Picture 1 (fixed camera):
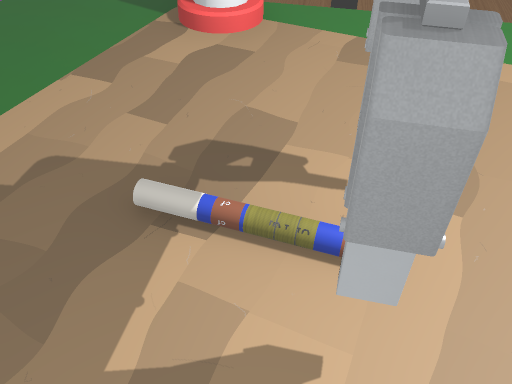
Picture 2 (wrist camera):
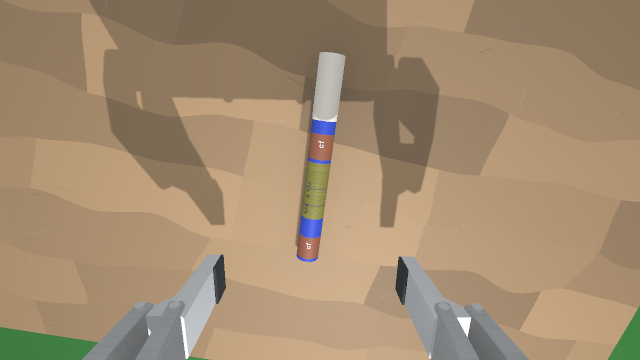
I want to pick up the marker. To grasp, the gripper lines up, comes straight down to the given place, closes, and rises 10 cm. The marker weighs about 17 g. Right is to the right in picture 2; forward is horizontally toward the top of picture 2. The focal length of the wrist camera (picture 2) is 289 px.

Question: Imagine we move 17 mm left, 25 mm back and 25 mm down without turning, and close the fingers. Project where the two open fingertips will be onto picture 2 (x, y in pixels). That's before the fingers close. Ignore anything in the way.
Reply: (214, 281) and (361, 282)

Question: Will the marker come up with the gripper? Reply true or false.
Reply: false

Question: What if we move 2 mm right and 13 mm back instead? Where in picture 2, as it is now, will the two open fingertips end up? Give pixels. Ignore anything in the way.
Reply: (229, 289) and (398, 290)

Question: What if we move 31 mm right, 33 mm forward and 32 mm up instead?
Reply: (264, 249) and (482, 251)

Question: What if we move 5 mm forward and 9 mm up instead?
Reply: (219, 273) and (401, 274)

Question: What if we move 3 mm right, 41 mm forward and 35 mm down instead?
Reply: (239, 190) and (392, 192)

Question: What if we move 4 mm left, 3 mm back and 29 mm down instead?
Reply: (231, 252) and (379, 254)

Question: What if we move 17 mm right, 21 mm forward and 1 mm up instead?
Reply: (249, 240) and (427, 242)
